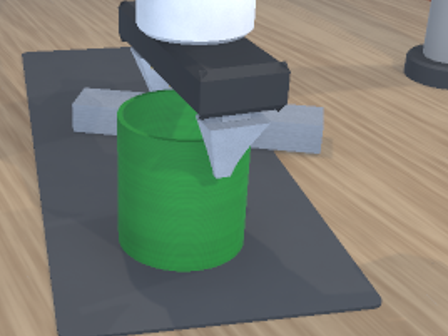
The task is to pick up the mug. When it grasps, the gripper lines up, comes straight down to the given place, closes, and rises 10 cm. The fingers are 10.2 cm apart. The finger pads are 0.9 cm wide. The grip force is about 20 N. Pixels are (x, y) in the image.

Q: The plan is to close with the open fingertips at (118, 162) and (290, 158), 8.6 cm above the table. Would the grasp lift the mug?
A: No
